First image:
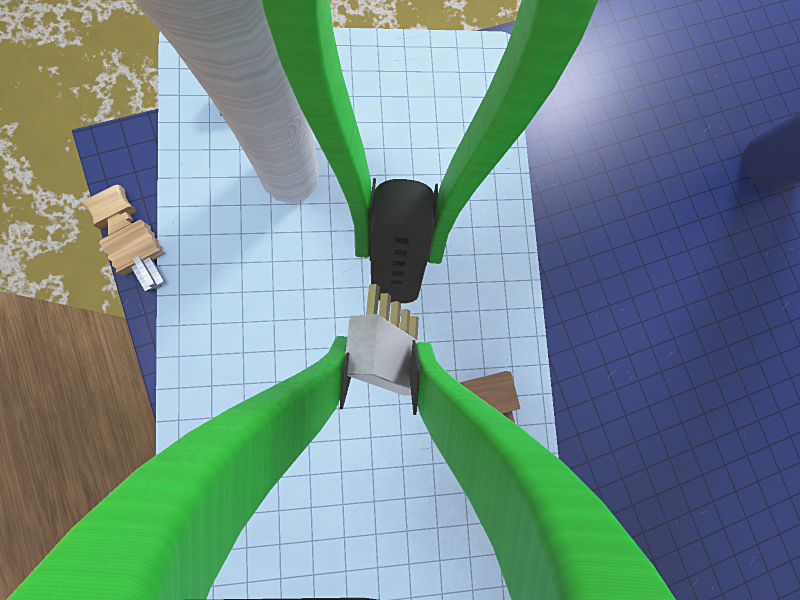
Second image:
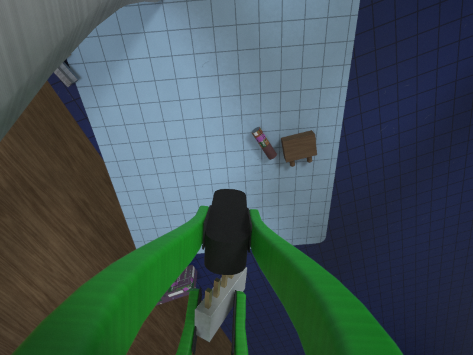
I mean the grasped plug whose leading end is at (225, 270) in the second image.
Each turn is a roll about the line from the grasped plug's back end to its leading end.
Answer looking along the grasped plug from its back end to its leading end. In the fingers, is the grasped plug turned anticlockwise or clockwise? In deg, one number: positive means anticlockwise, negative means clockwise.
26
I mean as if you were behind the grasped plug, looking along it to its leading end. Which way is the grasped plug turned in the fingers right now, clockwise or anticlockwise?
anticlockwise
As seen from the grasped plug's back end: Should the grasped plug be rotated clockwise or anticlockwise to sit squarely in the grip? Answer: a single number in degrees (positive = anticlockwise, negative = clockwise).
-26
